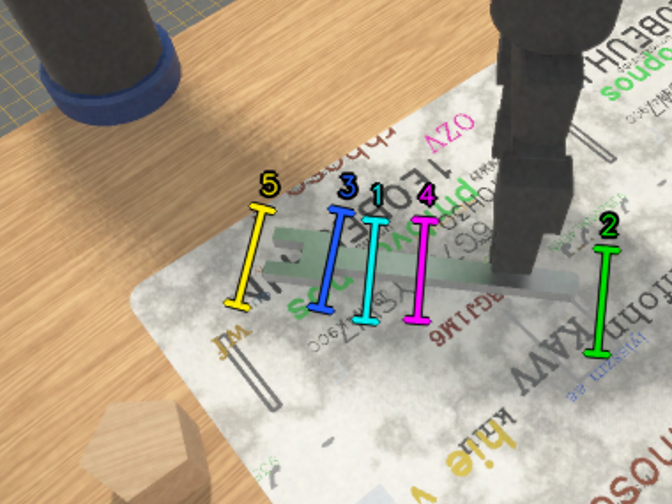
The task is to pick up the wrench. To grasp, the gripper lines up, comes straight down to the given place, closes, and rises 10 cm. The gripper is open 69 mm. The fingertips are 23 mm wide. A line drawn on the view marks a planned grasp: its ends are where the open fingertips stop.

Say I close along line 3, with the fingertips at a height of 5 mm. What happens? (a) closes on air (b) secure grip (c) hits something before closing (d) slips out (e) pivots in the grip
b
